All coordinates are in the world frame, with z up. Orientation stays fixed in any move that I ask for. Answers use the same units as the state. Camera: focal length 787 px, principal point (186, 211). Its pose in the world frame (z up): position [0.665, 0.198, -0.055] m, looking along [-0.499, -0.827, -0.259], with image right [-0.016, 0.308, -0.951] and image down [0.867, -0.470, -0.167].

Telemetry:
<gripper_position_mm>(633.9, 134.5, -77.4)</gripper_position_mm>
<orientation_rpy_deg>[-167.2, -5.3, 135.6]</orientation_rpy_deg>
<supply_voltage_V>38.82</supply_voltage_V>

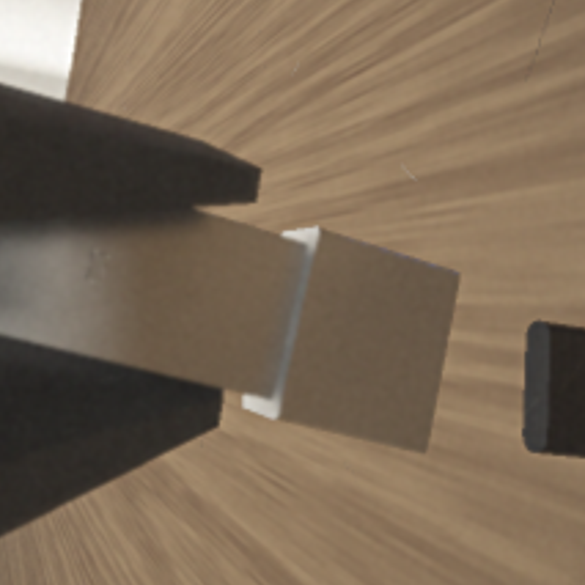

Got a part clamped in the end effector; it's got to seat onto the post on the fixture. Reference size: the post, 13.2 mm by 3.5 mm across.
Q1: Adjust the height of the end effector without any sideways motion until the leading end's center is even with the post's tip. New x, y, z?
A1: (633.9, 134.5, -88.1)

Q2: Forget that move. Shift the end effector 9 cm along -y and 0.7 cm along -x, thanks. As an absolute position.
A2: (626.9, 44.5, -77.4)
